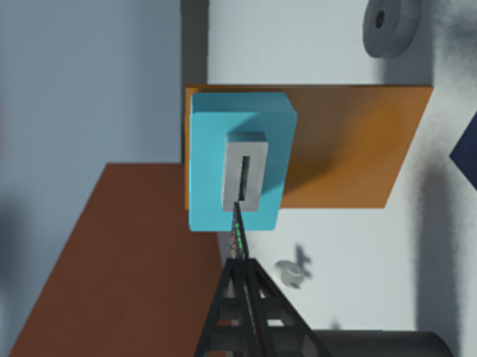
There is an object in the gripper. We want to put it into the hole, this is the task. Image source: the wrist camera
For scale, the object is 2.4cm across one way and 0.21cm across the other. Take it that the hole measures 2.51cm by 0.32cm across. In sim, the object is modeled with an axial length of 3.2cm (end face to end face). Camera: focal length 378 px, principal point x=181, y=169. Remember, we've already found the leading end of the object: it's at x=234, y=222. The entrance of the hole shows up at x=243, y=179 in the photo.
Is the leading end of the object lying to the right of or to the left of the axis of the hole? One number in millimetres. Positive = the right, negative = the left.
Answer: -7.8

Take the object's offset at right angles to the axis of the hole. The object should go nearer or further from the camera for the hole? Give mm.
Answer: Nearer, 15.7 mm.

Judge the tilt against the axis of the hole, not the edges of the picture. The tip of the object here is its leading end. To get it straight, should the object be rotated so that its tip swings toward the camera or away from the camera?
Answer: Toward the camera

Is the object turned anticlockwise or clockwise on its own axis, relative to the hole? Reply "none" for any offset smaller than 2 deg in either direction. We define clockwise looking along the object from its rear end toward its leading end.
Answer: none

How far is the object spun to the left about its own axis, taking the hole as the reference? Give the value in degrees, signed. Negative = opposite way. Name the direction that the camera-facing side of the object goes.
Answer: 0
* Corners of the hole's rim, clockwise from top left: x=242, y=155, x=250, y=155, x=244, y=200, x=237, y=200
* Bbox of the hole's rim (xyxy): [237, 155, 250, 200]
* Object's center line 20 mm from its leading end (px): x=239, y=254
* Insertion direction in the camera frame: [0.00, -0.58, 0.81]
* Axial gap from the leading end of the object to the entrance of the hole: 9.9 mm
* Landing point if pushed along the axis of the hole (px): x=231, y=208
